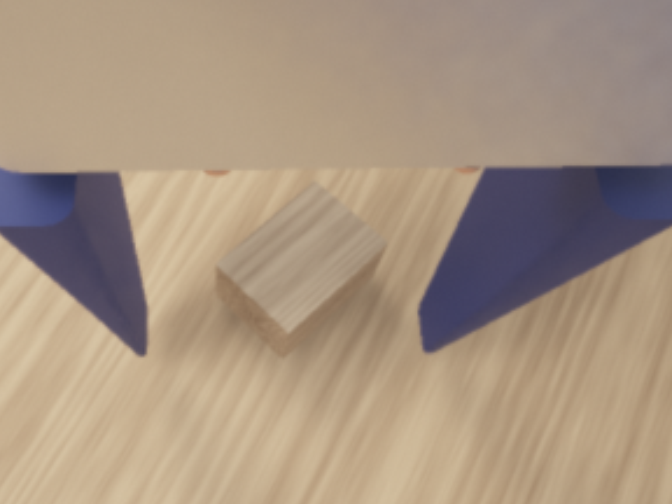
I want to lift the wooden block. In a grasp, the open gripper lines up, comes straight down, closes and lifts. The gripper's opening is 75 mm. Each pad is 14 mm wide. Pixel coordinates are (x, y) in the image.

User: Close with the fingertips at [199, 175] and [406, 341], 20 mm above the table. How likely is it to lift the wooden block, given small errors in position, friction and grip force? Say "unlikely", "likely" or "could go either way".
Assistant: could go either way
